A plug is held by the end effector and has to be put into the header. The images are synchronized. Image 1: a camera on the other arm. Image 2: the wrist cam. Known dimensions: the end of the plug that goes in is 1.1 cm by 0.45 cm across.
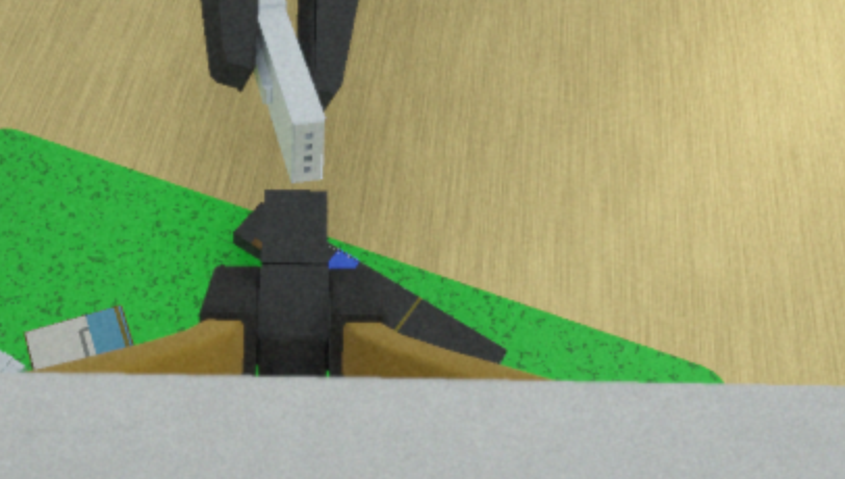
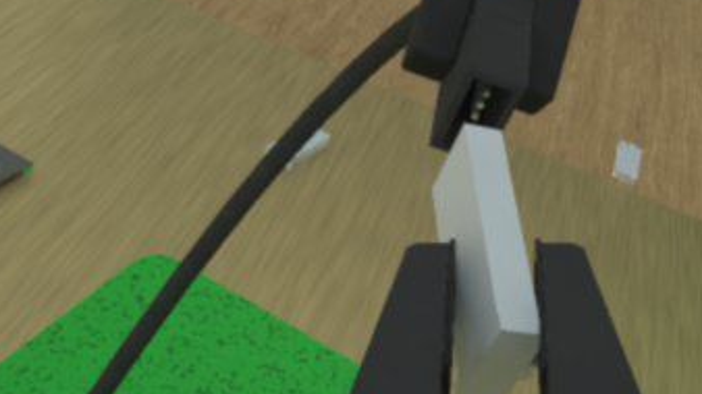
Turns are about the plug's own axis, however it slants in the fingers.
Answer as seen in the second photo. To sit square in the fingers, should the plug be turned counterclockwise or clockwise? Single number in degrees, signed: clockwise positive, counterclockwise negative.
-22
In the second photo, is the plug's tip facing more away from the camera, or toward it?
away
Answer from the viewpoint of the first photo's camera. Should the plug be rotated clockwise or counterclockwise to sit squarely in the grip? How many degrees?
22° clockwise
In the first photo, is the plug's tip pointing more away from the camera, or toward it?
toward
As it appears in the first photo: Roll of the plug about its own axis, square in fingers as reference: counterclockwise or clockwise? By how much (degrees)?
22° counterclockwise
